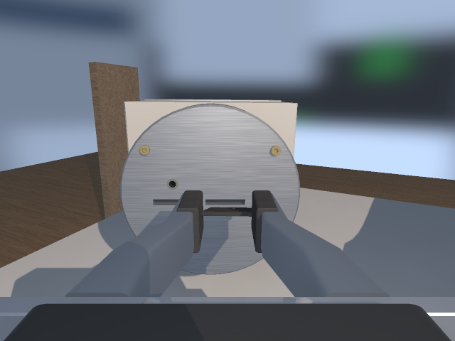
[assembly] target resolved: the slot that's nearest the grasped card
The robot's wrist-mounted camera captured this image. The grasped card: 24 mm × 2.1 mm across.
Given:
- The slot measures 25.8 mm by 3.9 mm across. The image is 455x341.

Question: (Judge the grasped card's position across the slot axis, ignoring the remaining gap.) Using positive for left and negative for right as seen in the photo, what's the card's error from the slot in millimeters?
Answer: -3.3 mm
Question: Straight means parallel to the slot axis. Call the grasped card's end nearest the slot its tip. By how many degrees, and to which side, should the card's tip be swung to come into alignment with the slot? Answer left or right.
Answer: 4.7 degrees, left
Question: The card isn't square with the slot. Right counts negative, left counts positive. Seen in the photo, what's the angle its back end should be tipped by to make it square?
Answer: -4.7°
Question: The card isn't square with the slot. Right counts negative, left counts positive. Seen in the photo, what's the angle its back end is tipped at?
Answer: 4.7°
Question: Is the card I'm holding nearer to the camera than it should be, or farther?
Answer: It's nearer than it should be.
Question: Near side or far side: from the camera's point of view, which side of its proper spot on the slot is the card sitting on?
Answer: Near side
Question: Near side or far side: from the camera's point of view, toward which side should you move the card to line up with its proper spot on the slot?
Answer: Far side
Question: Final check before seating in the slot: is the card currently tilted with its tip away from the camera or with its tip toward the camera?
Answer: It is tilted with its tip 18.7° away from the camera.
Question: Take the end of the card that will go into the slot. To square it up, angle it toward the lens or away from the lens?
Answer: Toward the lens
